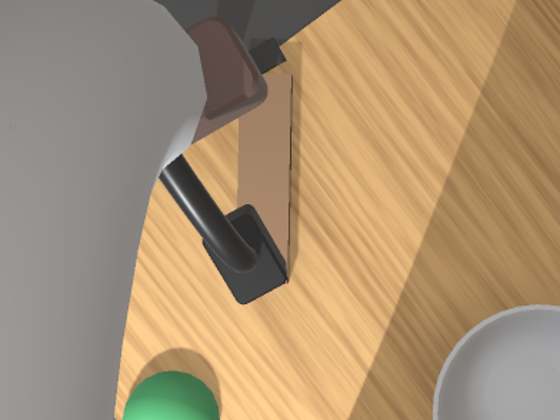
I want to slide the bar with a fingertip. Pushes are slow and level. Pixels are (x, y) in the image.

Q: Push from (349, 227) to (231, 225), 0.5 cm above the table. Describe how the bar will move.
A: It slides, and turns clockwise by about 35° (seen from above).
